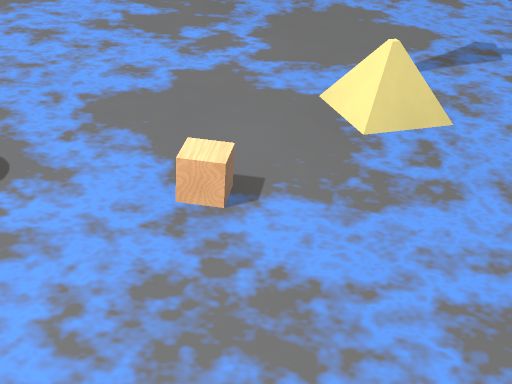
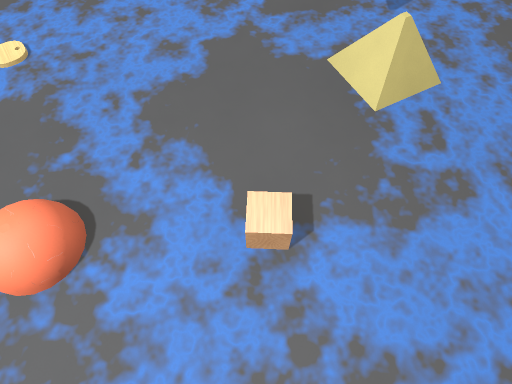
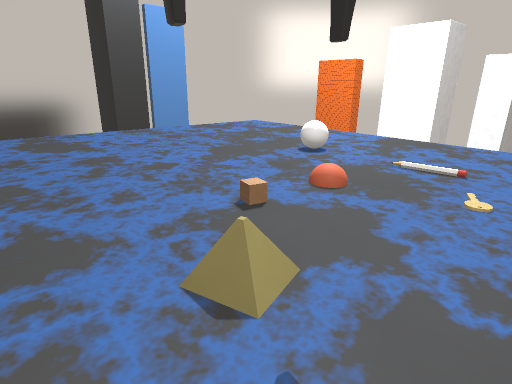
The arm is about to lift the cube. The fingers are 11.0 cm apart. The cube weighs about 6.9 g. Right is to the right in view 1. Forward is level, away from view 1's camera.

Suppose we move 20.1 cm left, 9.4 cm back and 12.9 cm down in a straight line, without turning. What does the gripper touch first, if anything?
Nothing
